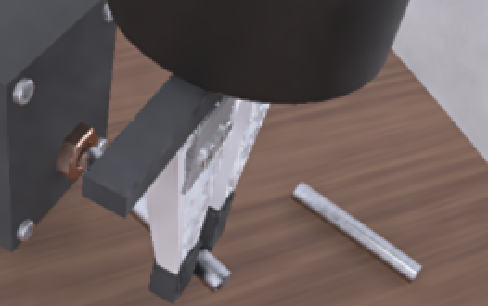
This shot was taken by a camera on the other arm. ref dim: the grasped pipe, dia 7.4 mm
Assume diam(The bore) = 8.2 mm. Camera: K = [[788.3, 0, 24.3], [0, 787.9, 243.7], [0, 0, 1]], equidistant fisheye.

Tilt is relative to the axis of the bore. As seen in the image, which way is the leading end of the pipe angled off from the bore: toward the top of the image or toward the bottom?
top
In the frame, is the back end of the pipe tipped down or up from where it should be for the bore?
down
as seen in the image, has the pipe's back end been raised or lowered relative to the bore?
it's been lowered.
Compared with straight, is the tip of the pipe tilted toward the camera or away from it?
The tip is tilted 6° away from the camera.
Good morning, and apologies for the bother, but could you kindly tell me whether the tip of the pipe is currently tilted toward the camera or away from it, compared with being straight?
Away
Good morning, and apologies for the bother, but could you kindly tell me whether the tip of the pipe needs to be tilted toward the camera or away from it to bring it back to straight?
Toward
